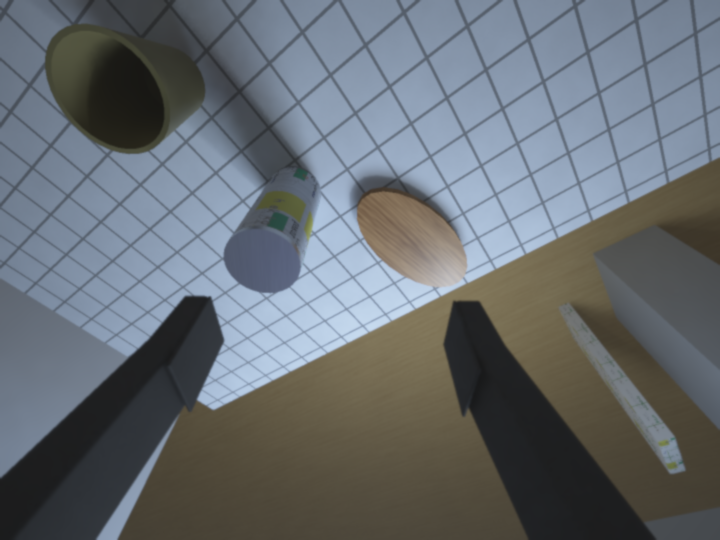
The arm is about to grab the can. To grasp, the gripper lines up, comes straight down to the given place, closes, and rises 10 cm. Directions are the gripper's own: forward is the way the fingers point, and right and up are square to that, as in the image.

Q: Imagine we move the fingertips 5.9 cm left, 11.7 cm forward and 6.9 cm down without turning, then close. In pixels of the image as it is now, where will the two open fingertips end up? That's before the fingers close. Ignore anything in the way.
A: (217, 281) and (329, 283)

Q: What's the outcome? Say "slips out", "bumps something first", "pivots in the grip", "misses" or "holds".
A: slips out
